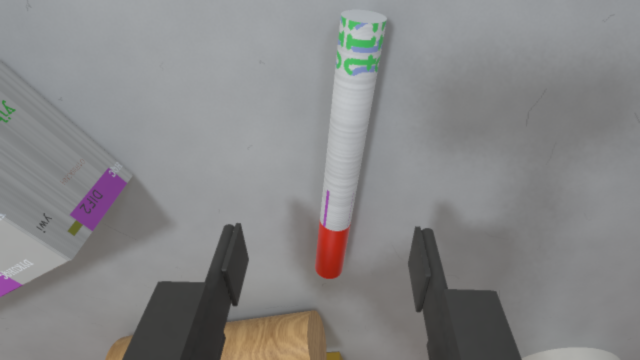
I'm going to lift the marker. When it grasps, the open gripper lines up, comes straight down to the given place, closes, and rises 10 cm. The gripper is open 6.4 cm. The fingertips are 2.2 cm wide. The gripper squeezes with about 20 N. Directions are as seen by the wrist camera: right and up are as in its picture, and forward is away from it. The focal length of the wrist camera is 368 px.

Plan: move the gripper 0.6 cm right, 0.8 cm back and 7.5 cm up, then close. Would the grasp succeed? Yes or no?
Yes

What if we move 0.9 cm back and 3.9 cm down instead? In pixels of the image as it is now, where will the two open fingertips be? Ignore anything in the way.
(240, 351) and (417, 357)

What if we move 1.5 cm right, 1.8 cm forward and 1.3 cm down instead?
(287, 263) and (435, 267)

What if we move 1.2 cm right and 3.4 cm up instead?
(275, 155) and (441, 156)

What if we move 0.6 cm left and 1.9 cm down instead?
(230, 289) and (395, 294)
